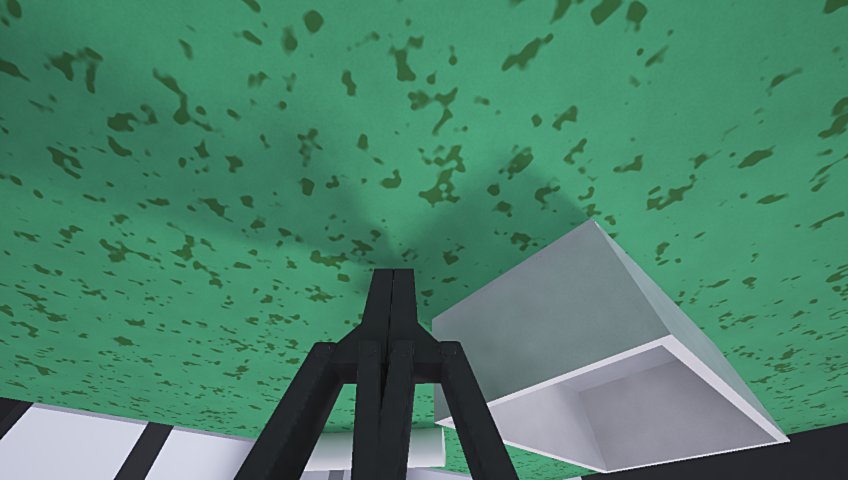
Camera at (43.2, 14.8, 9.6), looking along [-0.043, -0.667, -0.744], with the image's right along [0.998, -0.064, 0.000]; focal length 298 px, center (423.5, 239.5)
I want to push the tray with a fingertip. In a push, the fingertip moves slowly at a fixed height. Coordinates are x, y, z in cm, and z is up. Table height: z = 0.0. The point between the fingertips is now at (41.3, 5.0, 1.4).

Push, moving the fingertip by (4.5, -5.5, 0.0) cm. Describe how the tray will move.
It slides, and turns counterclockwise by about 15° (seen from above).
